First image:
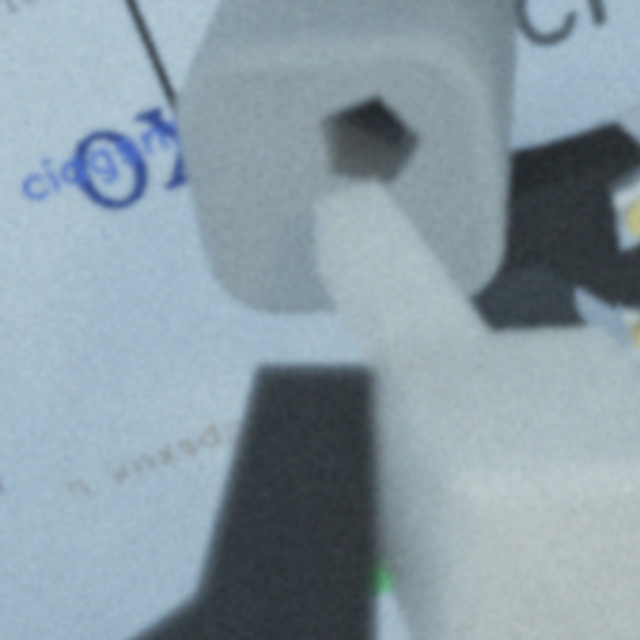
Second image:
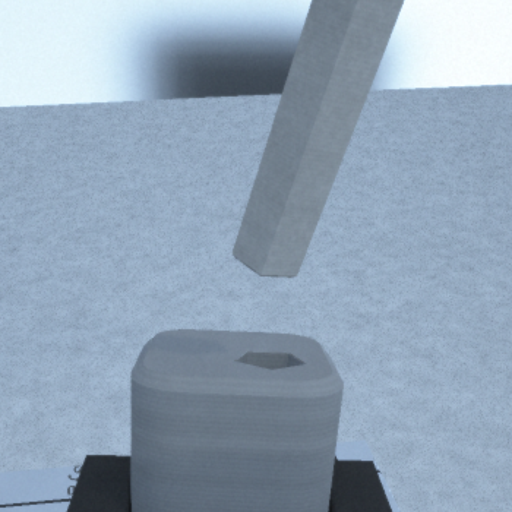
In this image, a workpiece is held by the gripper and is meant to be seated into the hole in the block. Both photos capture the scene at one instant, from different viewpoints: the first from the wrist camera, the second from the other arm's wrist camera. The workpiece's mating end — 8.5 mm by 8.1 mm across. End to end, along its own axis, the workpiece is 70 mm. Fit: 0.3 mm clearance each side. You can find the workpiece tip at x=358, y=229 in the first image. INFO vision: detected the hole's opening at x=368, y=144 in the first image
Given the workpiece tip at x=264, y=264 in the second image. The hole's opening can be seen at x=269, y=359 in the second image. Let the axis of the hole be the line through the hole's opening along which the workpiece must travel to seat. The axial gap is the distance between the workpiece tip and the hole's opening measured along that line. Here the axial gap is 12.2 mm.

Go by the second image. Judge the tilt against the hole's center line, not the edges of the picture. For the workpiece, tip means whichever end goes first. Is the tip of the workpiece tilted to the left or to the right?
The tip is tilted to the left.
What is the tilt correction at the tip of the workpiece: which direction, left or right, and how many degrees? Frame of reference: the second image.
Right, 14.8°
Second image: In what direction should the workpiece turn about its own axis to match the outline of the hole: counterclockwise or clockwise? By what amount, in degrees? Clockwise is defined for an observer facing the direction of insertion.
counterclockwise, 7.3°
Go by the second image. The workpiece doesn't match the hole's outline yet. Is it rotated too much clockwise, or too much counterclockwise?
It's rotated too much clockwise.
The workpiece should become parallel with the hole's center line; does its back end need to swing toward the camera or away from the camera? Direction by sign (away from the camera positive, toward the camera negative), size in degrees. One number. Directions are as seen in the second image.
15.8
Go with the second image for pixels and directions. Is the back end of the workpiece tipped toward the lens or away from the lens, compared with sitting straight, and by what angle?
Toward the lens, 15.8°
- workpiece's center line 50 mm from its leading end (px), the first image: x=490, y=444
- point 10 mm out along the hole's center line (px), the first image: x=356, y=199
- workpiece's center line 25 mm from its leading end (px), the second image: x=343, y=40
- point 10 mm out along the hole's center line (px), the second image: x=275, y=282
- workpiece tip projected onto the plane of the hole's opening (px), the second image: x=257, y=359
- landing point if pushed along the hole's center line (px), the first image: x=373, y=160
